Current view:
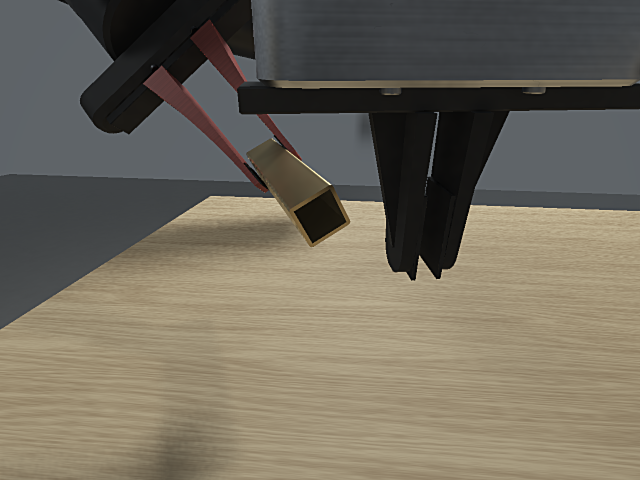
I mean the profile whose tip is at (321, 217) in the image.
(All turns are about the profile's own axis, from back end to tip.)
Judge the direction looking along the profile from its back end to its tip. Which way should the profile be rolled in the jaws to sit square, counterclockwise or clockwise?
clockwise
